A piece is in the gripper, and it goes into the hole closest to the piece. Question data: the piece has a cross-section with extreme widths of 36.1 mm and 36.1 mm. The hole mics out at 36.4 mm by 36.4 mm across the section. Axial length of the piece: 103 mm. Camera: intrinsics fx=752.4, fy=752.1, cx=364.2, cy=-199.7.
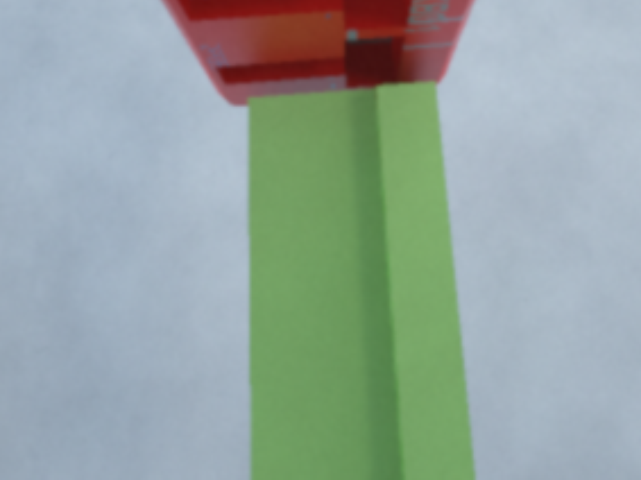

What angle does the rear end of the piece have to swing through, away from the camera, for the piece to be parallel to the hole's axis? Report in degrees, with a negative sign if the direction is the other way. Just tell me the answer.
-11
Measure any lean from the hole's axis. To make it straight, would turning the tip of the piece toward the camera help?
No
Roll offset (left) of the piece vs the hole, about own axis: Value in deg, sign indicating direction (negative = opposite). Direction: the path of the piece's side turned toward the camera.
0
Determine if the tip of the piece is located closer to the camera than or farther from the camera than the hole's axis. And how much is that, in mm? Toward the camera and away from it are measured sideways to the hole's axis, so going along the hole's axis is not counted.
farther, 6.2 mm
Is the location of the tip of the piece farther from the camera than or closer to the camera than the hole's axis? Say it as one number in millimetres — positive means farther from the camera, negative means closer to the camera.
+6.2
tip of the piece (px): (339, 92)
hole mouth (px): (310, 69)
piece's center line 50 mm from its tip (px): (354, 388)
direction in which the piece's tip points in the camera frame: [-0.07, -0.92, 0.39]
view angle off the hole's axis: 75 degrees
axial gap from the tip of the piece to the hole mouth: 3.5 mm
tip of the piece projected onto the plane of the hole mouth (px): (338, 75)
